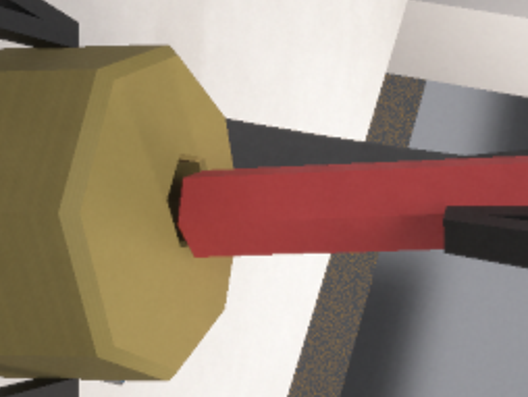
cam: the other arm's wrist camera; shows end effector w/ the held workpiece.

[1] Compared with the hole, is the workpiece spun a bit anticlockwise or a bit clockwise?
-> anticlockwise
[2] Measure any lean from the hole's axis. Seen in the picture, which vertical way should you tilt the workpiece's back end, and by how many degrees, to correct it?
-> Down, 2.1°
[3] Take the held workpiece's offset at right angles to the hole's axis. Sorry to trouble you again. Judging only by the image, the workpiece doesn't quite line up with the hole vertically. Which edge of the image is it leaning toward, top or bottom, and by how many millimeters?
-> Bottom, 2 mm
